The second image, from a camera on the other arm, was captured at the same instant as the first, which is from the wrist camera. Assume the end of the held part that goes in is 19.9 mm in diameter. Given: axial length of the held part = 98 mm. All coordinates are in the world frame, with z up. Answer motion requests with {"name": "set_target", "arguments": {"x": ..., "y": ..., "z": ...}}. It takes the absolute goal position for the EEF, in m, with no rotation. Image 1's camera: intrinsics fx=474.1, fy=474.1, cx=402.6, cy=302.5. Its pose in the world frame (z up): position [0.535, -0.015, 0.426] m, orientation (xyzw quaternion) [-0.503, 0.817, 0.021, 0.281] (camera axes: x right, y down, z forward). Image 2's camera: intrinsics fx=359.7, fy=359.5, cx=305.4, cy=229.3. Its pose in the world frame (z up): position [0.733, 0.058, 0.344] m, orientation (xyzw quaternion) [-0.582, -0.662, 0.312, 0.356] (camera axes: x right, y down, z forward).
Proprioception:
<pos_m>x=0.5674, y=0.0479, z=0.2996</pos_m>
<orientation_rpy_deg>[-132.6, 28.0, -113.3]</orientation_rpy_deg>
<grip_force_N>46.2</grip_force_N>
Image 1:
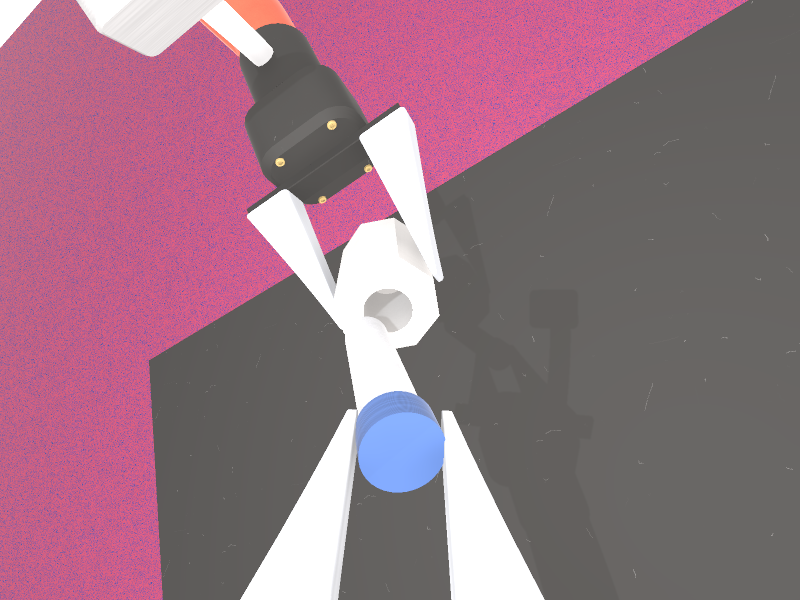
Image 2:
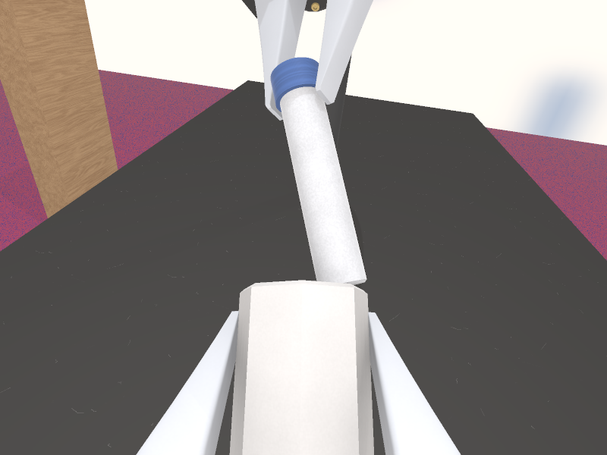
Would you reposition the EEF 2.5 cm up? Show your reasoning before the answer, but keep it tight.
Now at x=0.5674, y=0.0479, z=0.2996
Move by x=0.0000, y=0.0000, z=0.0250
x: 0.5674 + 0.0000 = 0.5674
y: 0.0479 + 0.0000 = 0.0479
z: 0.2996 + 0.0250 = 0.3246
So: {"name": "set_target", "arguments": {"x": 0.5674, "y": 0.0479, "z": 0.3246}}
